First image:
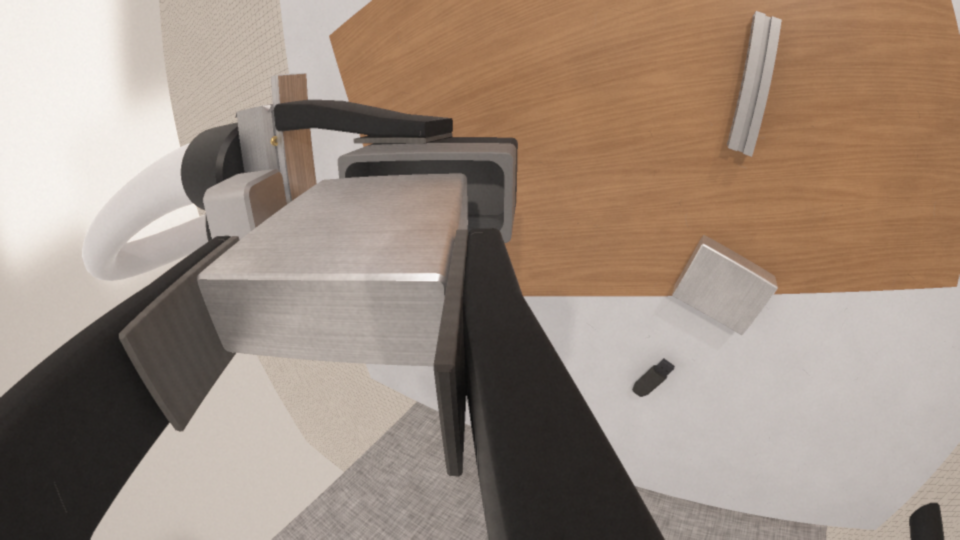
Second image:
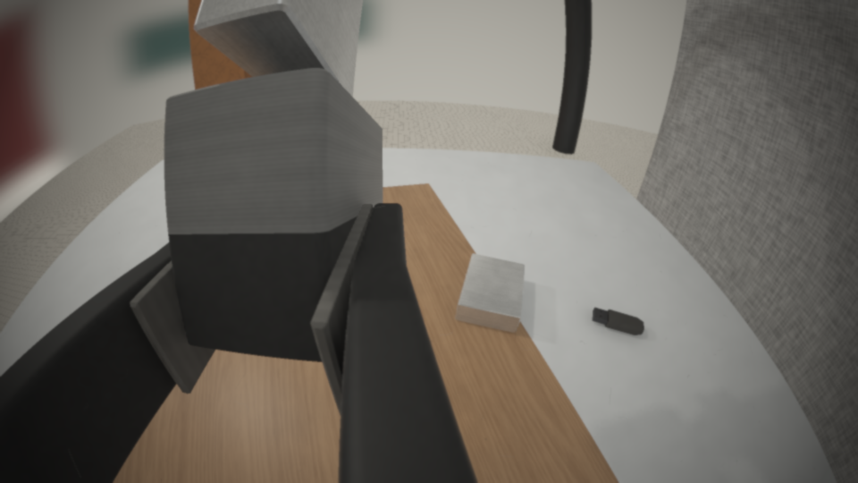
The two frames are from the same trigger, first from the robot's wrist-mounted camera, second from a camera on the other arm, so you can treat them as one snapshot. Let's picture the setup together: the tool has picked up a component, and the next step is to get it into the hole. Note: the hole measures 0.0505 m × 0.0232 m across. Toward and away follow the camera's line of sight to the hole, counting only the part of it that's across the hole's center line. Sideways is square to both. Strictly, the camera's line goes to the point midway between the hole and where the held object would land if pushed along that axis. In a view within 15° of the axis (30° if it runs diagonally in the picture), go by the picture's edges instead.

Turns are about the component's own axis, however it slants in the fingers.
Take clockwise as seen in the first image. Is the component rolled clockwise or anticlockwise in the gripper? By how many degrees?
0 degrees
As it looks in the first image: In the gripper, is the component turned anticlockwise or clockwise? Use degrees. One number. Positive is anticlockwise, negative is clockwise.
0
